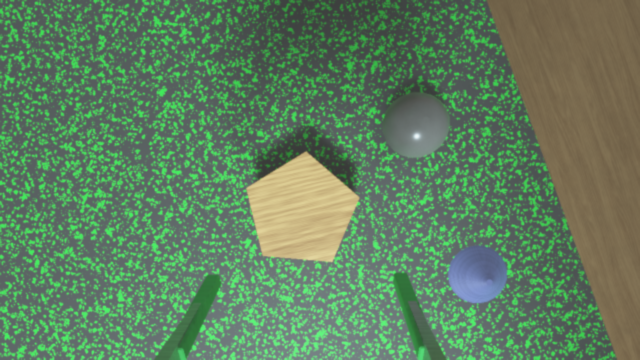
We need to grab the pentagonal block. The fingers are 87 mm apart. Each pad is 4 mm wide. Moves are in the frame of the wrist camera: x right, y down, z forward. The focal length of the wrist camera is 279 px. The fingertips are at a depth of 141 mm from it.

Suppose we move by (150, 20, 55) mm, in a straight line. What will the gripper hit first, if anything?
Nothing
